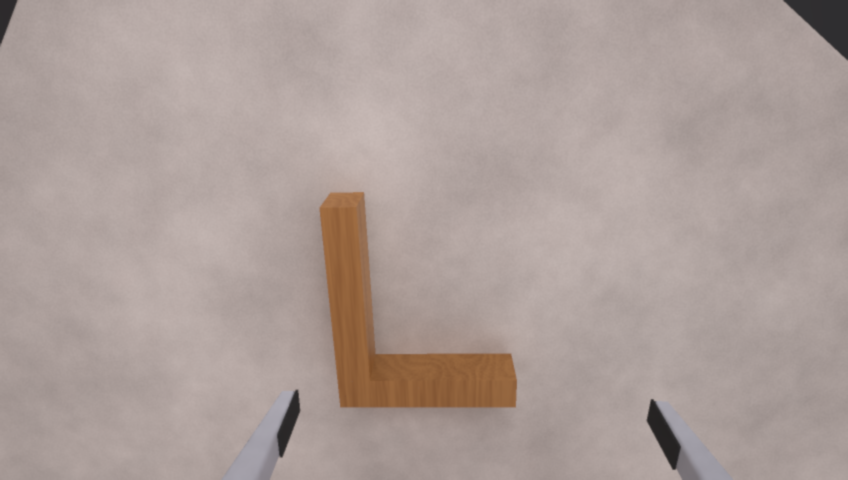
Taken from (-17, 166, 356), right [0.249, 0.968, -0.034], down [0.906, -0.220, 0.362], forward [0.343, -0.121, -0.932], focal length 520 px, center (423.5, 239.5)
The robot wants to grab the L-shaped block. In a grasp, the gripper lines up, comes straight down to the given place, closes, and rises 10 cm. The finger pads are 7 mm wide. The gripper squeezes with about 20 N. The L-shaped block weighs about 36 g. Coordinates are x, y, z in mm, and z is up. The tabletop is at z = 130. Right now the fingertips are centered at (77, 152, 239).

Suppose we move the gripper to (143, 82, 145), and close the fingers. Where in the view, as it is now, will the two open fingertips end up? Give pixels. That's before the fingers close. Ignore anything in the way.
(261, 409) and (451, 415)

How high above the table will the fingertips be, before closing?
15 mm

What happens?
The fingers miss it, and close on air.

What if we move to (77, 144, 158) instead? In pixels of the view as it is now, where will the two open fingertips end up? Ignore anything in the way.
(331, 280) and (558, 285)

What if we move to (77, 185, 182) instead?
(423, 284) and (684, 290)
